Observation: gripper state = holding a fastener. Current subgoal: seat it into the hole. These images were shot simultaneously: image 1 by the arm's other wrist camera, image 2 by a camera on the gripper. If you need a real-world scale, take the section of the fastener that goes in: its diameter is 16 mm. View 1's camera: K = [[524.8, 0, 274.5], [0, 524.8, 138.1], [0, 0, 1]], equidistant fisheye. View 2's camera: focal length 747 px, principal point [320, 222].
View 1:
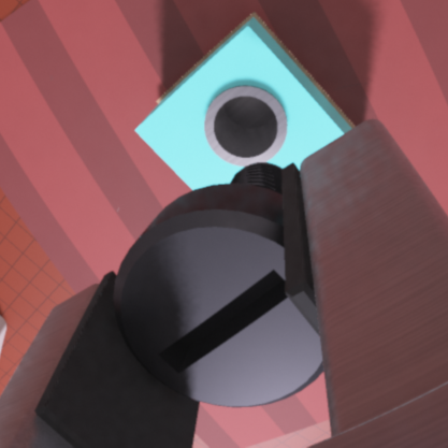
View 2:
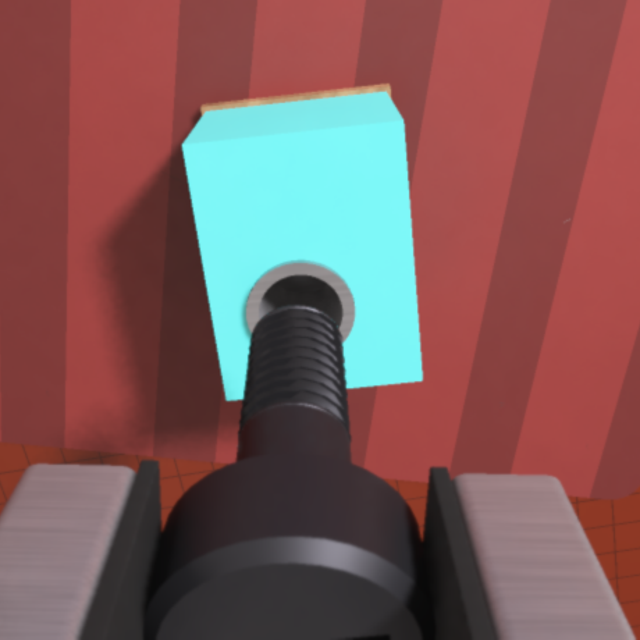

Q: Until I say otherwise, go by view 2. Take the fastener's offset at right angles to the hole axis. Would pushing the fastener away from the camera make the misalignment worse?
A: No
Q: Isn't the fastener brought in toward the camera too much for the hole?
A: Yes
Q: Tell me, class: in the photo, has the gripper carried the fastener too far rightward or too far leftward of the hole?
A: It has carried it too far leftward.
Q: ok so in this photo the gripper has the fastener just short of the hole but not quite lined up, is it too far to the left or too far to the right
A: too far to the left
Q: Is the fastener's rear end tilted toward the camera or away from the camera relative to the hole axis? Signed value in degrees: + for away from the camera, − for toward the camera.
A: 7.0
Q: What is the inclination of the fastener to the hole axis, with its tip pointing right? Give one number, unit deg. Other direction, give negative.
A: -0.5
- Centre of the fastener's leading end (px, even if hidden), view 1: [263, 194]
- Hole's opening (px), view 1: [245, 127]
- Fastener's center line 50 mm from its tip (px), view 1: [228, 307]
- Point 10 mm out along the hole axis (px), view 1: [243, 138]
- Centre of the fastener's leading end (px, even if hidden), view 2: [296, 342]
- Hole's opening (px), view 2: [300, 313]
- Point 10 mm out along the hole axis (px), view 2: [300, 335]
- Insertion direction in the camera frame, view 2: [-0.01, -0.33, 0.95]
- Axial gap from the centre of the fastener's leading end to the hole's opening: 29.4 mm
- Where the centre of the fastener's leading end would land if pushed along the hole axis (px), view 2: [298, 273]
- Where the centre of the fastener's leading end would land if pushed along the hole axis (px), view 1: [265, 152]
